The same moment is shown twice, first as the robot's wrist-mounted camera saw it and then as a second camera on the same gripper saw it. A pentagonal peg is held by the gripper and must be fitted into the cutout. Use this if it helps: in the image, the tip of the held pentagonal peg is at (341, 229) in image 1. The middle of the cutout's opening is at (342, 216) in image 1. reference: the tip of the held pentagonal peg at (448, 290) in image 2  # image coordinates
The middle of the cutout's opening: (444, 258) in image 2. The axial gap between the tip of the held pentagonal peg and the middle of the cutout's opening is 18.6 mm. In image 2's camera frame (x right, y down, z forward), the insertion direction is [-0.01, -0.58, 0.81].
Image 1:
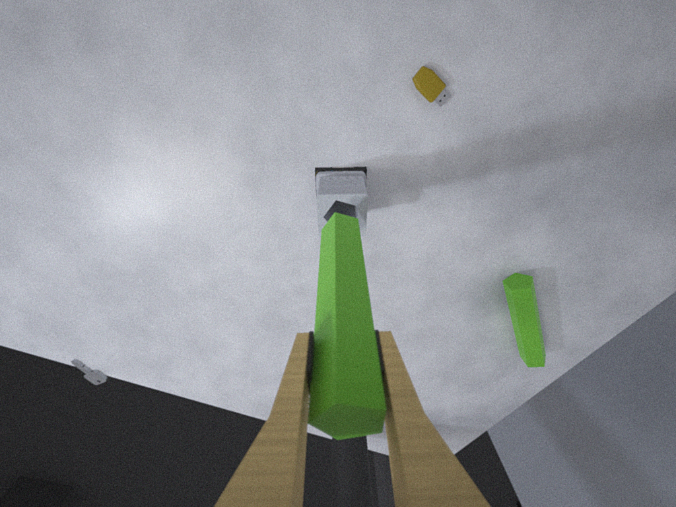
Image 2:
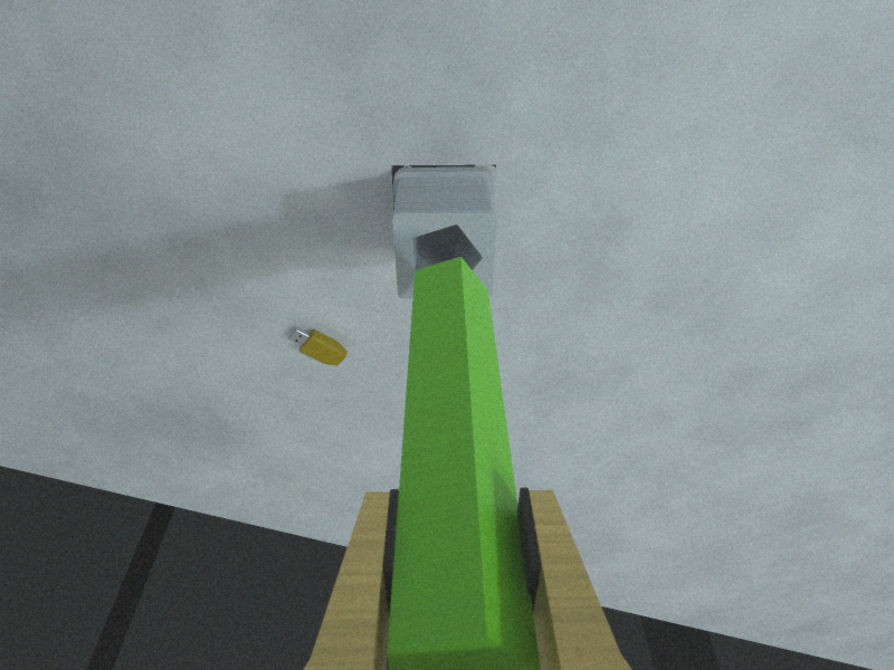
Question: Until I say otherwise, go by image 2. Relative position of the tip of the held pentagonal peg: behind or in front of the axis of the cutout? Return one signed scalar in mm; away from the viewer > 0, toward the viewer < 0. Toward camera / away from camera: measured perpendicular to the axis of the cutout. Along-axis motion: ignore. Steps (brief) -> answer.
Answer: Image 2: tip at (448, 290), cutout at (444, 258)
Image 1: tip at (341, 229), cutout at (342, 216)
Let g be the gap along the axis, d the offset away from image 2's camera, and s the offset to the right in image 2
s ≈ 0.8 mm
In image 2 it looks 9.9 mm out along the axis: 0.47 g + 0.88 d = 9.9
In image 1 it looks 7.5 mm out along the axis: 0.47 g - 0.88 d - 0.02 s = 7.5
Solving: g = 18.5 mm, d = 1.4 mm
Final answer: 1.4
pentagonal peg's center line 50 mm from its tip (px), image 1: (344, 284)
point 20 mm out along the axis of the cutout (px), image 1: (343, 232)
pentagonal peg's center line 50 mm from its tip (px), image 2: (451, 401)
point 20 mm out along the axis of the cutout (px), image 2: (445, 289)
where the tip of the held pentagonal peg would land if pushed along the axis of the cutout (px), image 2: (447, 261)
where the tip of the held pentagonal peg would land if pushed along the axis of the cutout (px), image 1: (340, 214)
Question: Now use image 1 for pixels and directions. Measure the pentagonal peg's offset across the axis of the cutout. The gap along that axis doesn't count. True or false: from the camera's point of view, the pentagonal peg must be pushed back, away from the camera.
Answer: True
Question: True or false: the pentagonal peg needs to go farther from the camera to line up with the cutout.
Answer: True
